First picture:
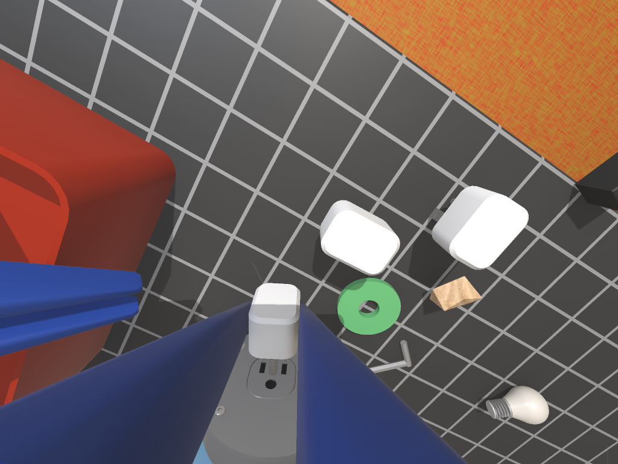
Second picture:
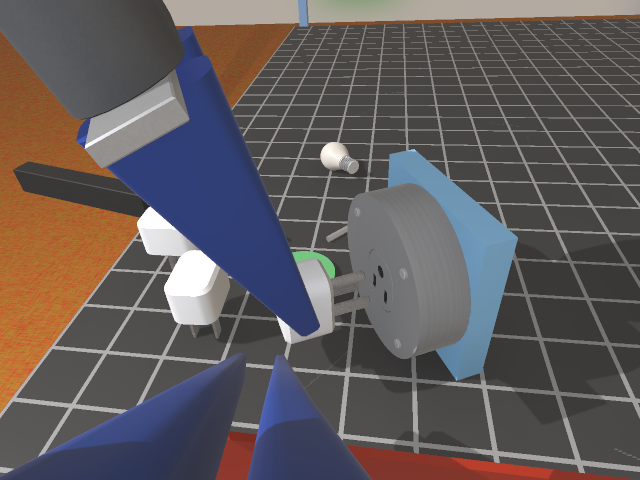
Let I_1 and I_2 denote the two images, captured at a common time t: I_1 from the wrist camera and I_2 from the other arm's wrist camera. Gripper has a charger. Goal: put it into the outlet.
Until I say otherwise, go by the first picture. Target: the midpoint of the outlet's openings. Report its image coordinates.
[272, 375]
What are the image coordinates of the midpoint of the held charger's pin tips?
[274, 364]
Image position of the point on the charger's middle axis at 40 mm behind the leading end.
[276, 303]
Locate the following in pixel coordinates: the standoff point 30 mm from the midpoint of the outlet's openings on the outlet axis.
[273, 332]
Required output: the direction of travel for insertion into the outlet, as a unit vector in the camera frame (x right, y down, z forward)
[-0.07, 0.94, 0.34]
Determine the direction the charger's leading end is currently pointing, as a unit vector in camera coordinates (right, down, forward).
[-0.07, 0.94, 0.34]
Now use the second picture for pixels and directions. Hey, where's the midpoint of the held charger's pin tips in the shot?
[363, 284]
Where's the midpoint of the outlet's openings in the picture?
[380, 280]
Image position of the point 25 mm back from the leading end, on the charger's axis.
[314, 297]
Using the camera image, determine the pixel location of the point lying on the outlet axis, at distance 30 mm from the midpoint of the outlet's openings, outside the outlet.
[321, 296]
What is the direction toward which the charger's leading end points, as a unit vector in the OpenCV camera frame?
[0.95, -0.23, 0.22]
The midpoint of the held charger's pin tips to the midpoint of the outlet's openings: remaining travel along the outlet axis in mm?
8.3 mm
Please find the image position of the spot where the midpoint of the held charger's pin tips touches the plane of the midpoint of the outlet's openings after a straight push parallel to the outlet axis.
[379, 280]
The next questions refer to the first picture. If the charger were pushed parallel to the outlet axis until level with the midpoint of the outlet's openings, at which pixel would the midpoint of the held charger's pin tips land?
[273, 375]
